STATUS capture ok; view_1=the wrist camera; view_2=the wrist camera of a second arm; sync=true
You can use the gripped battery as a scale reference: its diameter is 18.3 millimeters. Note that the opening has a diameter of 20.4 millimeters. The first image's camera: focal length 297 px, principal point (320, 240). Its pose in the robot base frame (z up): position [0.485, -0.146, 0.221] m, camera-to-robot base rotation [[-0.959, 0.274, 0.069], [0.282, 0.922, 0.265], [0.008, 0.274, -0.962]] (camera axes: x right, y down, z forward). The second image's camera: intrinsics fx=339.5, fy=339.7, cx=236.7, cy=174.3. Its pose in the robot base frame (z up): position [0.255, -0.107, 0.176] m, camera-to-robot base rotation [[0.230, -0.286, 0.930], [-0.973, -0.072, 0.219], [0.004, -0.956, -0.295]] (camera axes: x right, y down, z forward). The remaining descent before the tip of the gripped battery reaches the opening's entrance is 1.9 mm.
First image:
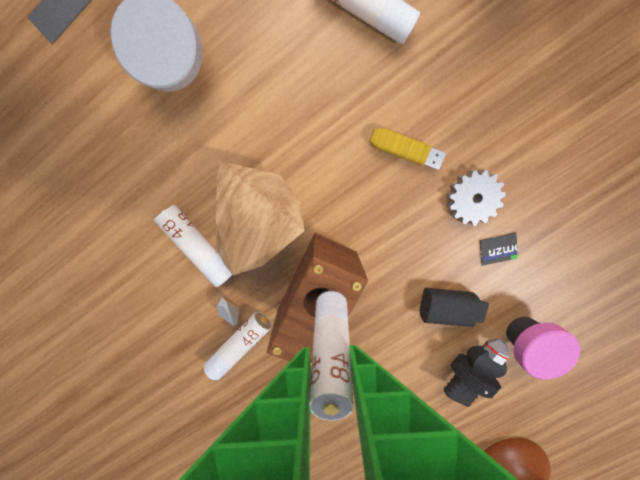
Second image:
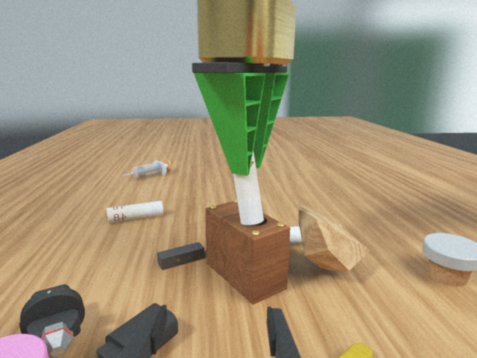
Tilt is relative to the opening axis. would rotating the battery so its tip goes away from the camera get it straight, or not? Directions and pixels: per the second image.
yes
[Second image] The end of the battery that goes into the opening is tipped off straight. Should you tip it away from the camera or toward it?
away
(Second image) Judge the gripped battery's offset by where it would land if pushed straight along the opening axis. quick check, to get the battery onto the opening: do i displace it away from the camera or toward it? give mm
away from the camera, 6.4 mm
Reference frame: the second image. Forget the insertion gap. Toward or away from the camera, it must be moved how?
Away from the camera
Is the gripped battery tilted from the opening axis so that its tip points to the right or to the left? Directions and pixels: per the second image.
Right
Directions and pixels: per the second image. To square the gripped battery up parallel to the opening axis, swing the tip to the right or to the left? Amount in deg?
9.5° left
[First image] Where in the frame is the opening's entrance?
(320, 303)
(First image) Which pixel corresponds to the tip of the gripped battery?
(331, 303)
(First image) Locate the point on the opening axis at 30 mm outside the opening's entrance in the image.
(320, 331)
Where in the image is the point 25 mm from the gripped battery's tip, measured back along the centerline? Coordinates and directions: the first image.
(331, 334)
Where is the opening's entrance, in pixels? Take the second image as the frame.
(255, 220)
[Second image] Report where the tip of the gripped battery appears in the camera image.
(252, 221)
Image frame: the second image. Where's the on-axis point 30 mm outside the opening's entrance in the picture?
(255, 185)
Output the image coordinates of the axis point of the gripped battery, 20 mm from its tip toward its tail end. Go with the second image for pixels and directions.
(248, 197)
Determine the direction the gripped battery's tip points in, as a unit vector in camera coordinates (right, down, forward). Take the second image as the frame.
[0.15, 0.98, 0.15]
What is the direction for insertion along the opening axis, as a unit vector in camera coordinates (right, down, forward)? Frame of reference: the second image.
[0.00, 0.96, 0.29]
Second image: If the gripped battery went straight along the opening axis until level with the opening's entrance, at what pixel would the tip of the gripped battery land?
(252, 223)
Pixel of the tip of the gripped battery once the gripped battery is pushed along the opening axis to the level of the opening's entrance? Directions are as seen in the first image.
(331, 301)
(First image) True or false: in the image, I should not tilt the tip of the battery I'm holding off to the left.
False
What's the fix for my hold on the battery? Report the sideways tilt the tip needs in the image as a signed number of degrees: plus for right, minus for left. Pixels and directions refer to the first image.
-3.3°
